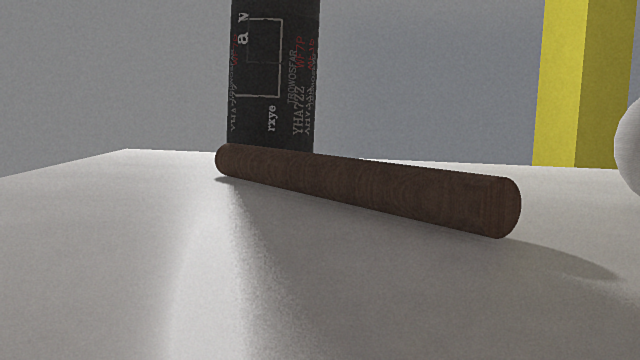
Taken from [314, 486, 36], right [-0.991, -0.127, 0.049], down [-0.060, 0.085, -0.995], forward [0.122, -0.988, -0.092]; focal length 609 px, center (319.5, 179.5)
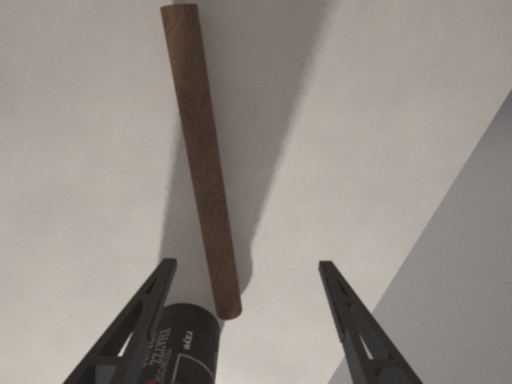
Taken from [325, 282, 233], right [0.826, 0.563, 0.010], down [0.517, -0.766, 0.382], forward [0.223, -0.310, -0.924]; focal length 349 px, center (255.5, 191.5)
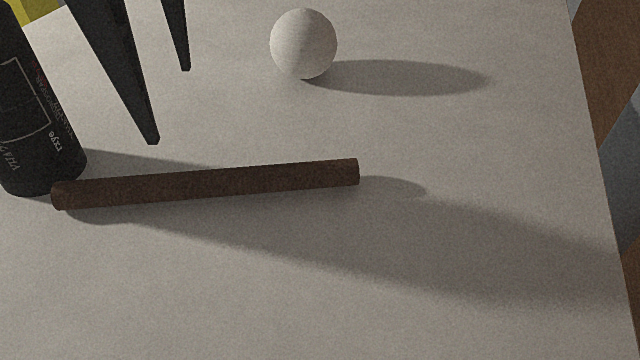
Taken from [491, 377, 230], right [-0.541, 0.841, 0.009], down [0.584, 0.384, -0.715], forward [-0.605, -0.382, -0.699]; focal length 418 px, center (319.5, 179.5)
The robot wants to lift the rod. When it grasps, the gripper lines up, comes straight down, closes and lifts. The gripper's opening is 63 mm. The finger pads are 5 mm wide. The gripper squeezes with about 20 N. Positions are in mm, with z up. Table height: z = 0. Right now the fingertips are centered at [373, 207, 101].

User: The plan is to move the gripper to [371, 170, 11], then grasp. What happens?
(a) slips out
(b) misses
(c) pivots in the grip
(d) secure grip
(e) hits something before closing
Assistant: d

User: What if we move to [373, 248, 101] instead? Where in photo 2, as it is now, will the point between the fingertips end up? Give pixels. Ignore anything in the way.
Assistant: [304, 192]

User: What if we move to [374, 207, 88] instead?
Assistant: [249, 248]

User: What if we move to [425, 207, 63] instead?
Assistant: [323, 268]

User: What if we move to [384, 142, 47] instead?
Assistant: [206, 293]
